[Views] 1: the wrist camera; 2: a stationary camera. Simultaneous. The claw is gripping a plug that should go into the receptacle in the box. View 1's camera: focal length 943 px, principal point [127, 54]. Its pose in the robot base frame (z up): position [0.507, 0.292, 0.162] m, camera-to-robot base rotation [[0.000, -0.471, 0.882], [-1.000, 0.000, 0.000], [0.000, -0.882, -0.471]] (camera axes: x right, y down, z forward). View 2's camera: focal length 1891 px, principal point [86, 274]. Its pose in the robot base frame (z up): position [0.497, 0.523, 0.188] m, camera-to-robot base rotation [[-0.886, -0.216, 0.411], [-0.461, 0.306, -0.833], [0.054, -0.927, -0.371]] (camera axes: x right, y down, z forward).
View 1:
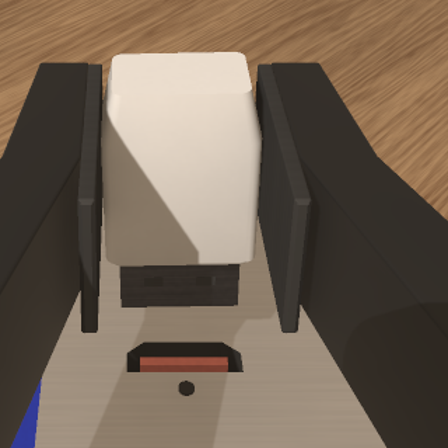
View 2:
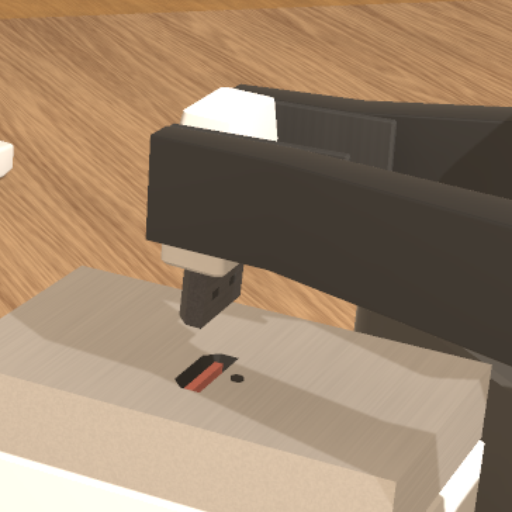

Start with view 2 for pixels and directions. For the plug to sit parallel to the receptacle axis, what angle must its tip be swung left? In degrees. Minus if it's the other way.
-1
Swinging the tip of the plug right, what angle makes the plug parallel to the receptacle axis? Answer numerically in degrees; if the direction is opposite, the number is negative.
+1
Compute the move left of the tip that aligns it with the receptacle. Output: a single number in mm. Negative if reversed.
-0.3
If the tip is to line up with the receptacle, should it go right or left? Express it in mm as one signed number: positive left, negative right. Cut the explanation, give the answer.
-0.3
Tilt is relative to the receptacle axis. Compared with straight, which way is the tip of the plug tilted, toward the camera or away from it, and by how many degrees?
Away from the camera, 2°
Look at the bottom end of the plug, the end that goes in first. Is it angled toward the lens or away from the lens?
away
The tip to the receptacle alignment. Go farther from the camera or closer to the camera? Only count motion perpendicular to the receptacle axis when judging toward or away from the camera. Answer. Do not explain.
farther
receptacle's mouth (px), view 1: [184, 356]
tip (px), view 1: [178, 294]
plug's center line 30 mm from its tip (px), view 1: [180, 85]
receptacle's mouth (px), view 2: [204, 371]
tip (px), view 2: [207, 309]
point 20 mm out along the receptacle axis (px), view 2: [214, 245]
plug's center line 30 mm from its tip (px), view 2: [228, 115]
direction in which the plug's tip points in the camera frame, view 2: [-0.07, 0.91, 0.40]
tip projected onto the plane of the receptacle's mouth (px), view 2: [201, 373]
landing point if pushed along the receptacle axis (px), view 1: [176, 356]
